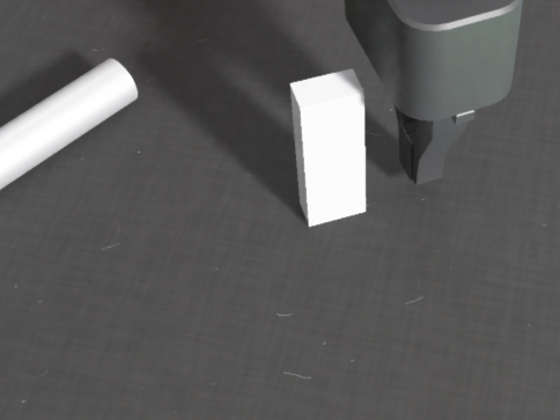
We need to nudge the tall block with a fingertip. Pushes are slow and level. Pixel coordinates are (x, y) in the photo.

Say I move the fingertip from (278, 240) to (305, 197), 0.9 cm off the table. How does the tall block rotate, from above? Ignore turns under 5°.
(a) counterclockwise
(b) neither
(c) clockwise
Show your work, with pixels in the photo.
In the photo, it goes mostly up.
The center of mass is at (329, 151). Projected to the push's height, it's at (332, 195).
The push's line passes left of the center of mass.
Pushing up, left of the center of mass, turns it clockwise.
Answer: c
